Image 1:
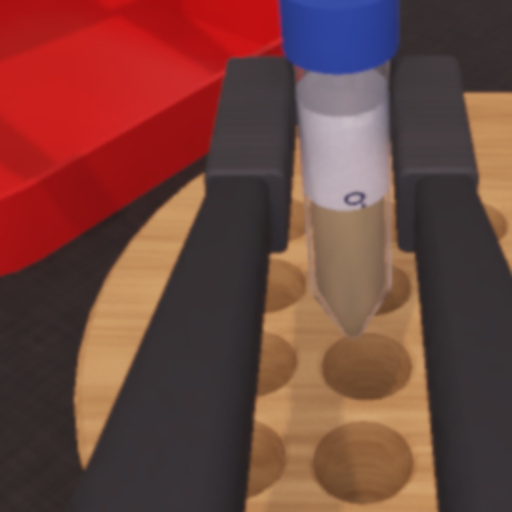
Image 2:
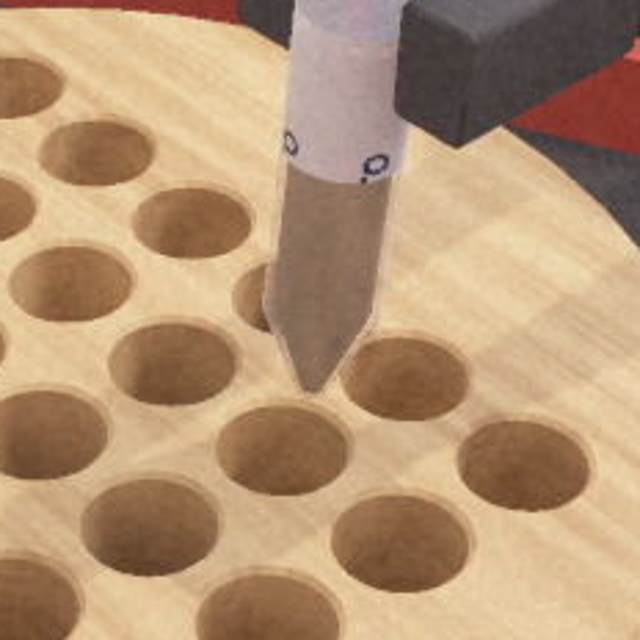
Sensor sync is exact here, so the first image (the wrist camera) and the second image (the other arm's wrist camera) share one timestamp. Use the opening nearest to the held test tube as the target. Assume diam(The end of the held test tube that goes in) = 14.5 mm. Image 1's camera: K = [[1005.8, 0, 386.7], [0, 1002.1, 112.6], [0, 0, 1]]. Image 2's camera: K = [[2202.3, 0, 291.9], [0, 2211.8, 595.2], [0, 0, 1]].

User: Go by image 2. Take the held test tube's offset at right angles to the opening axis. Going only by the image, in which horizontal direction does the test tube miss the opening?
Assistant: Rightward
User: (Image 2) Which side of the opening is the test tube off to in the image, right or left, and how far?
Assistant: Right, 3 mm
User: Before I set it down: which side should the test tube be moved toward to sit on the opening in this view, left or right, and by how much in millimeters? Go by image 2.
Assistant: Left, 3 millimeters
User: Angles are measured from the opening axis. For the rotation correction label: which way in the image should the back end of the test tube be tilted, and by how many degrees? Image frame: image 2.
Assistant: Left, 3°
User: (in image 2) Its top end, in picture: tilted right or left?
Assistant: right
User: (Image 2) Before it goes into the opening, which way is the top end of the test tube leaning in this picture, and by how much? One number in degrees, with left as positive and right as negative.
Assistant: -3°
